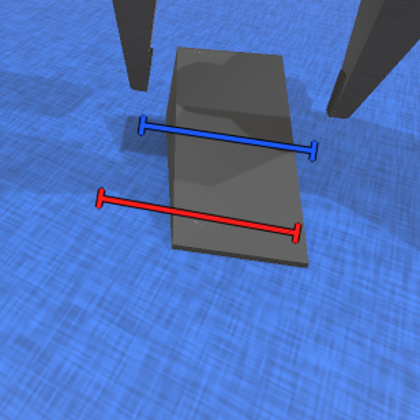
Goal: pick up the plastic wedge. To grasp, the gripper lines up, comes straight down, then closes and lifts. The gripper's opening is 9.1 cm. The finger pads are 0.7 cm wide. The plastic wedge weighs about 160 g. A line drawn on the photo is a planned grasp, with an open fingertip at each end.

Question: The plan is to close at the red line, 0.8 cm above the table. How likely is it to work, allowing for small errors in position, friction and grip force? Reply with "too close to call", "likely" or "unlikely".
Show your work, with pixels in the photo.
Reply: Open fingertips: (100, 198) and (296, 233)
Way in: a finger hits the plastic wedge at (297, 225).
Answer: unlikely
